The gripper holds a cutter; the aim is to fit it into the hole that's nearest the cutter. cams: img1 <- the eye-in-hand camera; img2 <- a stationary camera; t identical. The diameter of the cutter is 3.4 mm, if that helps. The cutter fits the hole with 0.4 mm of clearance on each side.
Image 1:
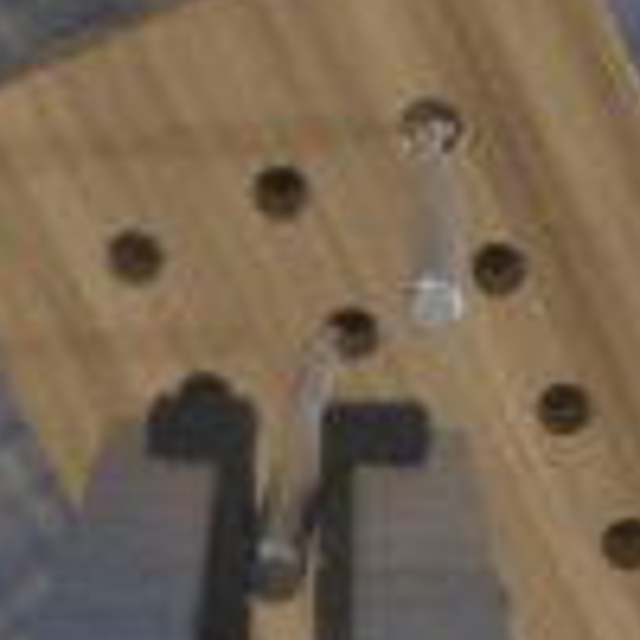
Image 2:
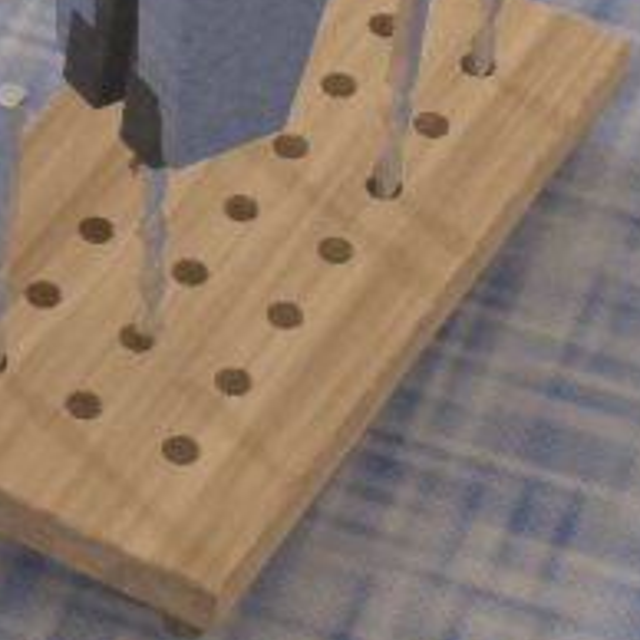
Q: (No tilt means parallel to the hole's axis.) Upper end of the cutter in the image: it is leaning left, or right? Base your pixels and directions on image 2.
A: left
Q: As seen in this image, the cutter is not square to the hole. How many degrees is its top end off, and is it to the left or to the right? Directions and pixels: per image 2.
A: 3 degrees, to the left
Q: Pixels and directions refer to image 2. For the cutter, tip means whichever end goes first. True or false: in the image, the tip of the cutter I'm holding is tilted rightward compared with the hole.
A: True
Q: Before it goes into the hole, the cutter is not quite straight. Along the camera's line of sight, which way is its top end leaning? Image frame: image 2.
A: Toward the camera
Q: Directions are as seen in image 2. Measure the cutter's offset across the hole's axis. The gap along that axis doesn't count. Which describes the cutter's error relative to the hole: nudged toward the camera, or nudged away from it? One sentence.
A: It's nudged toward the camera.
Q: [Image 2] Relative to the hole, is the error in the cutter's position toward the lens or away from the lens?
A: Toward the lens
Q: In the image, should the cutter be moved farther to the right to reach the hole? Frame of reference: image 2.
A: No
